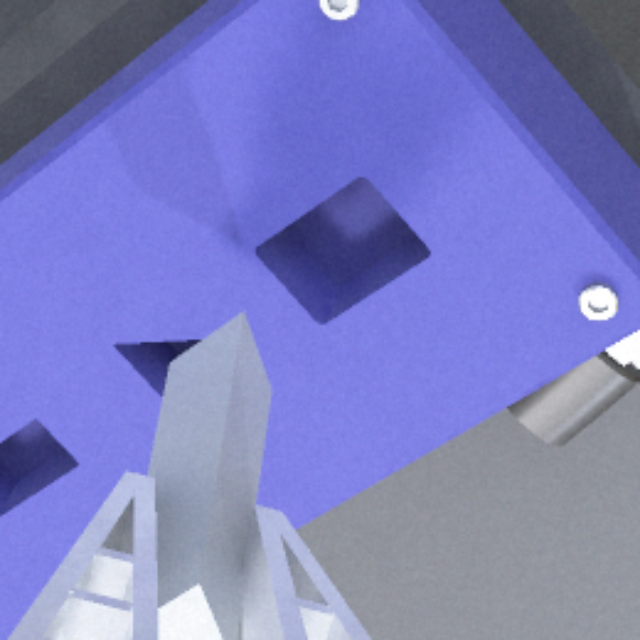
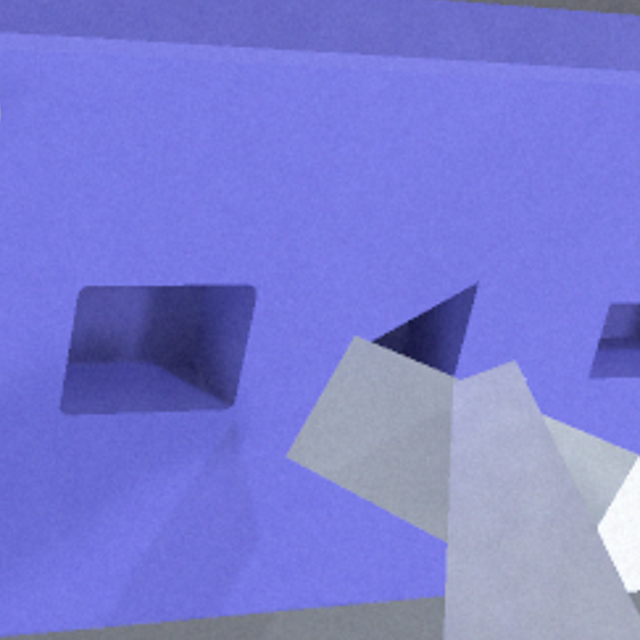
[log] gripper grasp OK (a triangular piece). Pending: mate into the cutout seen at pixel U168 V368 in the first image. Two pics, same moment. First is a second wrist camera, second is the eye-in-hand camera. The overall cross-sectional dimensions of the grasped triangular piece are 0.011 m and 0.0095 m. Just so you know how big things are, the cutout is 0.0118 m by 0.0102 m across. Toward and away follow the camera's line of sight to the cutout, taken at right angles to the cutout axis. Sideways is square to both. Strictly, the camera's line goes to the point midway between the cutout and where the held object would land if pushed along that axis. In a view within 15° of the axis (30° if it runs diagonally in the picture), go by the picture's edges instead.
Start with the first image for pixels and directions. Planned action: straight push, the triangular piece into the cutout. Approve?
No. Tilt the triangular piece's rear end 12° left and 5° to the near side, pivoting on its tip. Twist it 31° clockwise, as seen from its rear end. Move the triangular piece 5.0 mm left and 13.1 mm to the far side. Then push it straight in.

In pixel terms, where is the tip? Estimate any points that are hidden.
[228, 355]

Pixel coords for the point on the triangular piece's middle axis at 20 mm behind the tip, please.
[204, 496]

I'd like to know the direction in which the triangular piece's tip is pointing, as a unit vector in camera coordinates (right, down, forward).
[0.12, -0.63, 0.77]

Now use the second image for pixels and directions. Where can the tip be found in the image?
[348, 413]

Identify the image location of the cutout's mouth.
[430, 344]

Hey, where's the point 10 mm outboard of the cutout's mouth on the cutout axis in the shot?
[490, 396]

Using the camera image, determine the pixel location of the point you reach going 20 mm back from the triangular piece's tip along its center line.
[490, 481]

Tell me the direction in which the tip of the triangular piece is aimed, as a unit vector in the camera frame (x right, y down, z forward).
[-0.51, -0.34, 0.79]

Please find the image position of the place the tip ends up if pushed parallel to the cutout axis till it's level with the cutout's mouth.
[287, 355]

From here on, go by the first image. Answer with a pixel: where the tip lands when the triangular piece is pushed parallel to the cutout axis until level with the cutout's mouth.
[254, 302]

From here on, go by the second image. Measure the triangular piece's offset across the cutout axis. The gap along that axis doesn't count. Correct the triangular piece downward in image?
No

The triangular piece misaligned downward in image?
Yes
